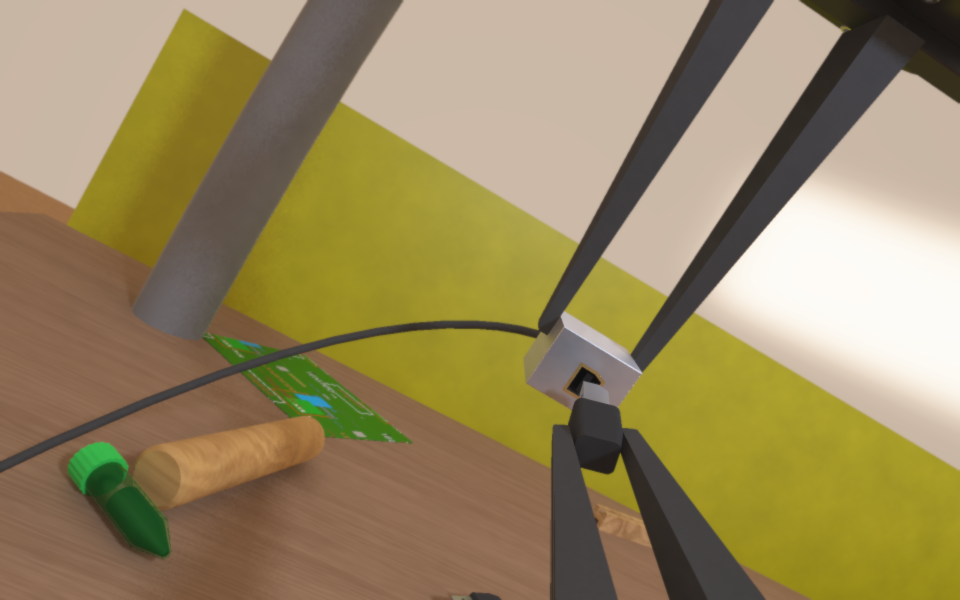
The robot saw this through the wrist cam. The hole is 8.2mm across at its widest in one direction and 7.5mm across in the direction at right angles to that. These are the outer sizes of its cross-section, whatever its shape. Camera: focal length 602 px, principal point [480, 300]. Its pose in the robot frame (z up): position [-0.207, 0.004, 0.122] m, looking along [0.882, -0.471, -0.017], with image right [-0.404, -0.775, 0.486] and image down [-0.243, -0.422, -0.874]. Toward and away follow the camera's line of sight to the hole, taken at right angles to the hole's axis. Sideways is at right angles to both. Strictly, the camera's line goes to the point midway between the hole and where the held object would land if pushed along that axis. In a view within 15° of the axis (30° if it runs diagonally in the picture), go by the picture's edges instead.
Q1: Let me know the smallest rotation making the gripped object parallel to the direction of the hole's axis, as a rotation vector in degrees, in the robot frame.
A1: [3, 8, 3]
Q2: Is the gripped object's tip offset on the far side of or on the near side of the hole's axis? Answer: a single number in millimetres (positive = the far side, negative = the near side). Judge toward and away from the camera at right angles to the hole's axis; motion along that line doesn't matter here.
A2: +1.4
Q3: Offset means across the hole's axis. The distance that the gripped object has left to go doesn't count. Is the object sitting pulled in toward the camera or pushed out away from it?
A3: Pushed out away from the camera, 1.4 mm.
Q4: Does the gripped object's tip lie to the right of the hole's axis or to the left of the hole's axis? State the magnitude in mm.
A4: right, 0.9 mm
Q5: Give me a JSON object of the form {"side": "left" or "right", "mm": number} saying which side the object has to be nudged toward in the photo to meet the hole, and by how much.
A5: {"side": "left", "mm": 0.9}
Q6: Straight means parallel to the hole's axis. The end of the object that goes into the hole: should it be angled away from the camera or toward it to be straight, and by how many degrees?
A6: Away from the camera, 3°
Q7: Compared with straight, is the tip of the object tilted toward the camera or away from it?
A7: The tip is tilted 3° toward the camera.
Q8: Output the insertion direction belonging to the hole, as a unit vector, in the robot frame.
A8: [0.90, -0.39, 0.20]
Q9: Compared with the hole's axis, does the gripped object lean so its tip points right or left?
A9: right
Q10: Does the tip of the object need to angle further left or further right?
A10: Further left
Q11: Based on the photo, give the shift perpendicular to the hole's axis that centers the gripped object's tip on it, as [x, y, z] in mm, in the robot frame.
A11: [0.6, 1.5, 0.2]
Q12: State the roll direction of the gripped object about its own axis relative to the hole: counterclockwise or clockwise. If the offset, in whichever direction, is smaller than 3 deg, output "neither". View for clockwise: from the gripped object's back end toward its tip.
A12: counterclockwise
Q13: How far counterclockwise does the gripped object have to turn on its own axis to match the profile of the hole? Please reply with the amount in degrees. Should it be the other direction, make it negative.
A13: -19
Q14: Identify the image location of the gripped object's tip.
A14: [592, 396]
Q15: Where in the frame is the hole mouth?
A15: [585, 384]
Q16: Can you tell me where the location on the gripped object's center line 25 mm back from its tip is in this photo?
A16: [595, 444]
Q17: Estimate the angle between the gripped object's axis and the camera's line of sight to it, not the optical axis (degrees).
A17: 28 deg
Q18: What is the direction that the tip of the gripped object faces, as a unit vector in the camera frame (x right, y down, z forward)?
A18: [0.15, -0.32, 0.94]
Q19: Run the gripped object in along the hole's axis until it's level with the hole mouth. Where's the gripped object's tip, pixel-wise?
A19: [589, 387]
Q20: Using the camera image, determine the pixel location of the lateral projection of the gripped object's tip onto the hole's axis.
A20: [588, 392]
